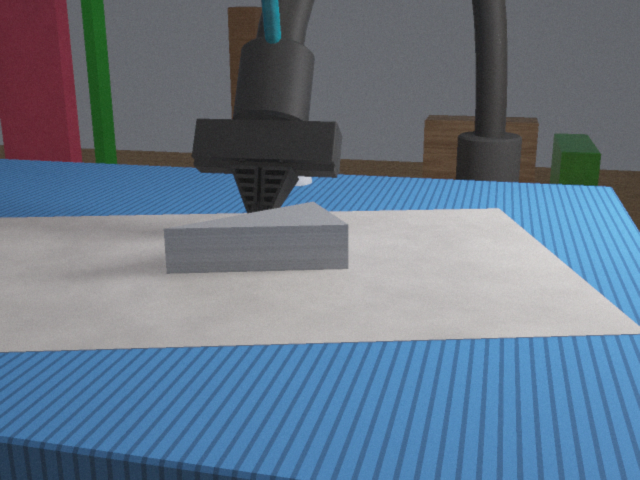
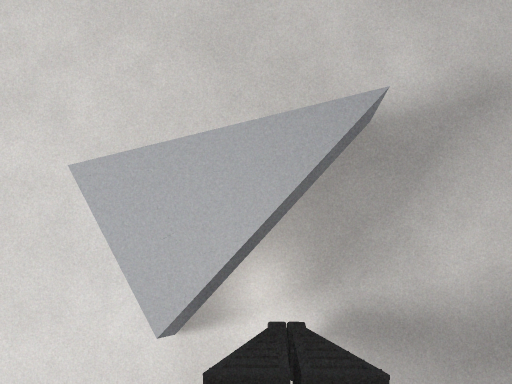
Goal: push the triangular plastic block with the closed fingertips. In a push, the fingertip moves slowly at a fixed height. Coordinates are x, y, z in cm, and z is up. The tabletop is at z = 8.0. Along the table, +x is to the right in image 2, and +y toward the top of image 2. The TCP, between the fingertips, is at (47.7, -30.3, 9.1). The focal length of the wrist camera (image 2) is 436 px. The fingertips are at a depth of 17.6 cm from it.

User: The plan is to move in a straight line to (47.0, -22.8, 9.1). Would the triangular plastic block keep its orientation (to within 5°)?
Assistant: No.
